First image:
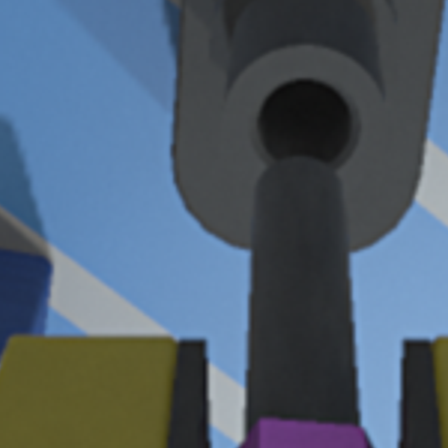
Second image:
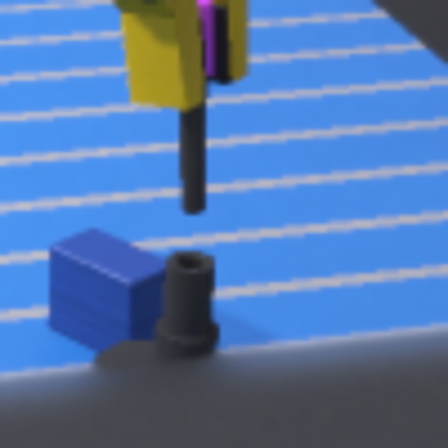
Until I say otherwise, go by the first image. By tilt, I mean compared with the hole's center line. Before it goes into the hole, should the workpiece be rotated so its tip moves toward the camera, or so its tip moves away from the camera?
It should be rotated so its tip moves away from the camera.

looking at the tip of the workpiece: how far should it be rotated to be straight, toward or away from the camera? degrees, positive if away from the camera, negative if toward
+3°
